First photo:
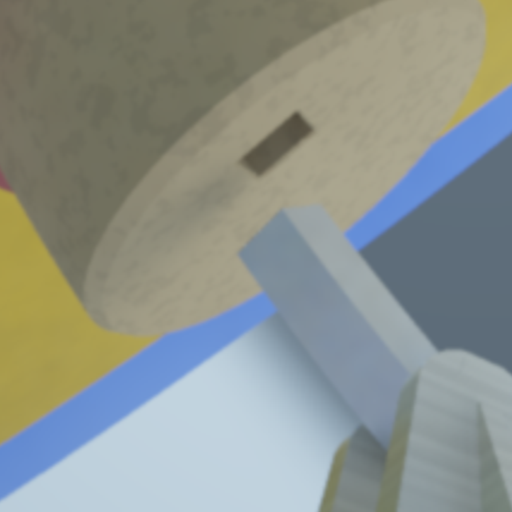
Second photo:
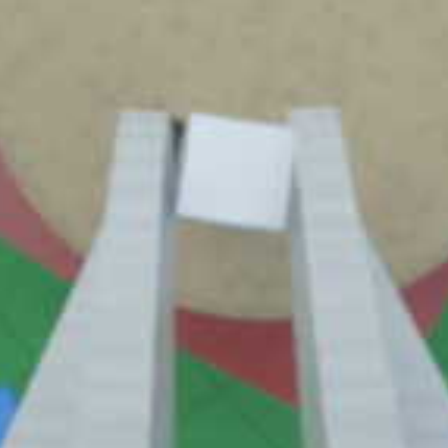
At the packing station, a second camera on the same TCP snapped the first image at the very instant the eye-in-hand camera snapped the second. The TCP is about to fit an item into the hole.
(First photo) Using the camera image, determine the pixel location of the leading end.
x=278, y=227
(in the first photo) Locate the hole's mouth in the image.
x=277, y=147
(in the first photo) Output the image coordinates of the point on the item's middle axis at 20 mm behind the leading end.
x=371, y=349
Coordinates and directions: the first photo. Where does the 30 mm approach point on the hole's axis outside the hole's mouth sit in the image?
x=424, y=314
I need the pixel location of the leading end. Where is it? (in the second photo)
x=212, y=187
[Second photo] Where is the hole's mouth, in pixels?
x=171, y=159
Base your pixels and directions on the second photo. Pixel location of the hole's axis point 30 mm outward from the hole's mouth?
x=162, y=135
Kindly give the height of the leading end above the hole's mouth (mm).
9.0 mm
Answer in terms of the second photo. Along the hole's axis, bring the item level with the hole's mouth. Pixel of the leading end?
x=212, y=191
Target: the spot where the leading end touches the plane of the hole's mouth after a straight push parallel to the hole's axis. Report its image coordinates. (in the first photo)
x=238, y=177
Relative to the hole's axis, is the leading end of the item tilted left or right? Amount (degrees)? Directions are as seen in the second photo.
Left, 3°
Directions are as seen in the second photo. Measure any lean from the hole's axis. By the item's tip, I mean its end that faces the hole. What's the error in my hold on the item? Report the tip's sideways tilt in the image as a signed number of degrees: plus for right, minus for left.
-3°
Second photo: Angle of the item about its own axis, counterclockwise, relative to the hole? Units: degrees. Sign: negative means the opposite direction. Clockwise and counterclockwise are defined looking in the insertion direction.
22
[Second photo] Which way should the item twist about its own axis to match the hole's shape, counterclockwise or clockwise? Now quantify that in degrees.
Clockwise, 22°
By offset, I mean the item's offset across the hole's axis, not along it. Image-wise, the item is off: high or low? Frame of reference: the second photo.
Low
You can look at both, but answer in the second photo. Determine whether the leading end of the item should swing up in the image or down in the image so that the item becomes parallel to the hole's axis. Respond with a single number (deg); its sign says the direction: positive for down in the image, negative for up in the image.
2
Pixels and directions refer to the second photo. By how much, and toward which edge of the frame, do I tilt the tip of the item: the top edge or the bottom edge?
2° toward the bottom edge
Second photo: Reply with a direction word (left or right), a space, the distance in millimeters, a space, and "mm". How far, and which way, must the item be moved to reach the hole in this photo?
left 5.5 mm
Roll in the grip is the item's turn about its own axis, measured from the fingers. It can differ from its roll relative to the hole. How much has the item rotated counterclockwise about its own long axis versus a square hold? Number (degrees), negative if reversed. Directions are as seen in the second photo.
-10
